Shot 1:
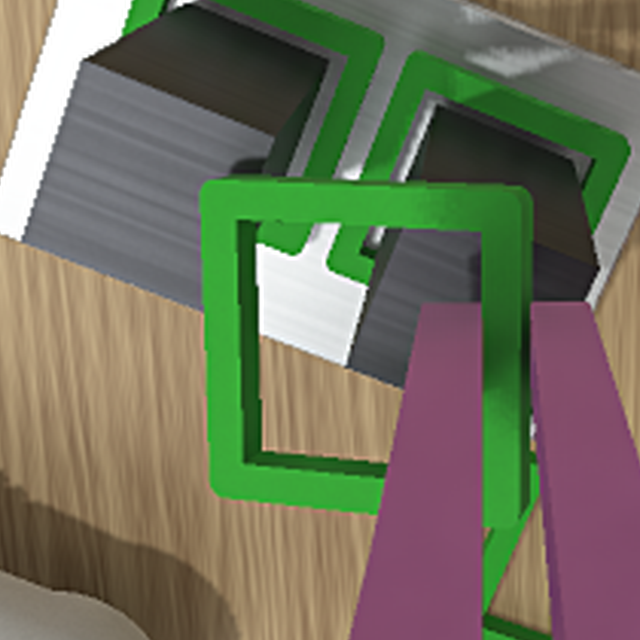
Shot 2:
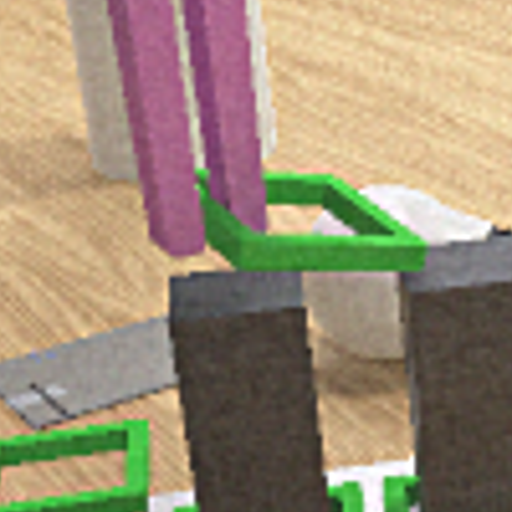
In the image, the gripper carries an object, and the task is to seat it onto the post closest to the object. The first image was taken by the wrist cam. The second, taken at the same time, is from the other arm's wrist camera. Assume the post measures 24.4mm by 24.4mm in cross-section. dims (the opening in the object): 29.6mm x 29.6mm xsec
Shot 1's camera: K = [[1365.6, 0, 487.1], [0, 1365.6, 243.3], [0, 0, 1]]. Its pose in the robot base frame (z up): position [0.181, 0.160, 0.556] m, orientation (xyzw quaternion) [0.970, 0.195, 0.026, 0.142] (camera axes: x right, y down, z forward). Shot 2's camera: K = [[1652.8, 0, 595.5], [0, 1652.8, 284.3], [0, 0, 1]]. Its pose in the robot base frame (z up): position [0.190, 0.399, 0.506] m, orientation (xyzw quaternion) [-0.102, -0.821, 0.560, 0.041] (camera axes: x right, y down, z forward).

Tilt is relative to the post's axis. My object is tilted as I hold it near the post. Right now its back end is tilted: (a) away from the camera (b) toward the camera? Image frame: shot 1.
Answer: b

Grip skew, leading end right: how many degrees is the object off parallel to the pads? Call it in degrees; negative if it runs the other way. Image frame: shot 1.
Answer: 16

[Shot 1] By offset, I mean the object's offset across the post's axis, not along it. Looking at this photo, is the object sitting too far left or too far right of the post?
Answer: It's sitting too far left.

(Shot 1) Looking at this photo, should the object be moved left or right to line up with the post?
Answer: It should be moved right.

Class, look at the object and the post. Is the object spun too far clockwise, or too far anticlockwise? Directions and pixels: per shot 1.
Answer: anticlockwise

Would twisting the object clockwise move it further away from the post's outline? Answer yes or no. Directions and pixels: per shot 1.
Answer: No

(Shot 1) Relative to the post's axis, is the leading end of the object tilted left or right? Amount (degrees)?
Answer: right, 17°
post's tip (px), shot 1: (471, 318)
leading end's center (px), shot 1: (373, 341)
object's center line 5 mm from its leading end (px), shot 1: (358, 351)
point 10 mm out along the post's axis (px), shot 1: (469, 347)
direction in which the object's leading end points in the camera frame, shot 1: [0.28, -0.16, 0.95]
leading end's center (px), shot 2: (287, 232)
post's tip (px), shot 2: (236, 289)
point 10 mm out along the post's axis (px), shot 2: (229, 239)
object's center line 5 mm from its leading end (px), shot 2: (292, 207)
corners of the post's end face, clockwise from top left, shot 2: (170, 274), (299, 259), (305, 305), (167, 322)
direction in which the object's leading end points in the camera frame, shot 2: [-0.24, 0.92, 0.30]
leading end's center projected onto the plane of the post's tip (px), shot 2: (292, 274)
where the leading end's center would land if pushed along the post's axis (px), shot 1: (379, 317)
